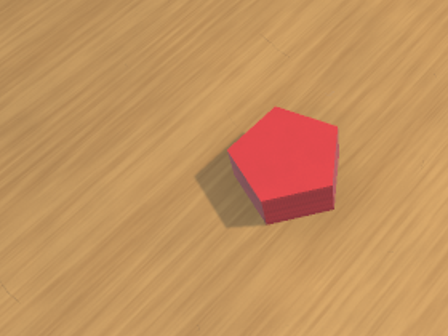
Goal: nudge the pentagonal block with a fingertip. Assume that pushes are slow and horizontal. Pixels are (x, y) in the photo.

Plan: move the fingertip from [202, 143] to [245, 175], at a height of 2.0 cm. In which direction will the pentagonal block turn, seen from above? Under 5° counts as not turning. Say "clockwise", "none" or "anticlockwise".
anticlockwise
